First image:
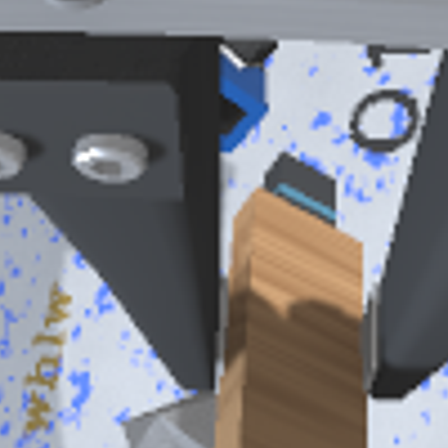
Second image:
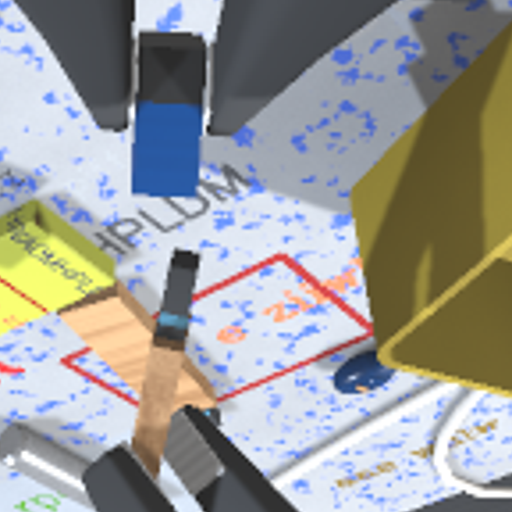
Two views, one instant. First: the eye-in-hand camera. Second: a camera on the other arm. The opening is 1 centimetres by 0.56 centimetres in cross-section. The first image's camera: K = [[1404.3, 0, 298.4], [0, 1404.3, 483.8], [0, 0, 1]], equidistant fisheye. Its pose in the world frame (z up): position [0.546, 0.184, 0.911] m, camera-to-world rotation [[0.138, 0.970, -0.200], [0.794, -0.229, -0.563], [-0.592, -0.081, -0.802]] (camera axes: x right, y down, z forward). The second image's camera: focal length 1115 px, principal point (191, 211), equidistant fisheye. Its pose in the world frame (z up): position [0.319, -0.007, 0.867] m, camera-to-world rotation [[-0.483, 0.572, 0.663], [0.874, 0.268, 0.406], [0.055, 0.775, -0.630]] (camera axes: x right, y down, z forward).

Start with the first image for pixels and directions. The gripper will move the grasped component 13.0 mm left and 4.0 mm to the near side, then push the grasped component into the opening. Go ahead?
No. Swing the grasped component's tail end 4° right and 6° to the near side, pivoting on its tip. Twist it 8° clockwise, as seen from its tail end. Then make that move, and guide it straight in.
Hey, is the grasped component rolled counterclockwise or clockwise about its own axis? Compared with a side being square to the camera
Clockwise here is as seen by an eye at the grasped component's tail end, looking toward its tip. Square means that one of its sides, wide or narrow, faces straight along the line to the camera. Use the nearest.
Clockwise
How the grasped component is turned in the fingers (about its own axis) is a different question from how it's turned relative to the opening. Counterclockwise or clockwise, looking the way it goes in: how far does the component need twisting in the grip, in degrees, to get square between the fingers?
counterclockwise, 29 degrees
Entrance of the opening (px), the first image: (213, 107)
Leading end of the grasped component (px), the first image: (299, 176)
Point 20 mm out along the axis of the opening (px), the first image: (213, 163)
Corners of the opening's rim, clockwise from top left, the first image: (200, 78), (248, 112), (226, 137), (178, 103)
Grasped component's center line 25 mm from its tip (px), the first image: (297, 274)
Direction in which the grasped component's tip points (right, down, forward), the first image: [0.02, -0.72, 0.70]
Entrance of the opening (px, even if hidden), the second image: (163, 183)
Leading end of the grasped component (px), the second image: (185, 259)
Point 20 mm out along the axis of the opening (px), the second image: (156, 294)
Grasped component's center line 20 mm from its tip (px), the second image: (166, 356)
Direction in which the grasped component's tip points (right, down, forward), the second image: [0.19, -0.93, -0.32]
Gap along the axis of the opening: 17.9 mm
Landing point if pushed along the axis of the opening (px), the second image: (192, 164)
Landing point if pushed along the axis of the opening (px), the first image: (294, 126)
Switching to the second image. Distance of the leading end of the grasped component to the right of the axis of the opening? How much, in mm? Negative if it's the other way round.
4.8
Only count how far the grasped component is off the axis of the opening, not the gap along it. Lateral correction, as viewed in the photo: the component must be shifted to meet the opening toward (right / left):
Left
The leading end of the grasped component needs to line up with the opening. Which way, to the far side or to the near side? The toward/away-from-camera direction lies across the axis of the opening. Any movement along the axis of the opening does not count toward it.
Near side
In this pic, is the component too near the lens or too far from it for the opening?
Too far
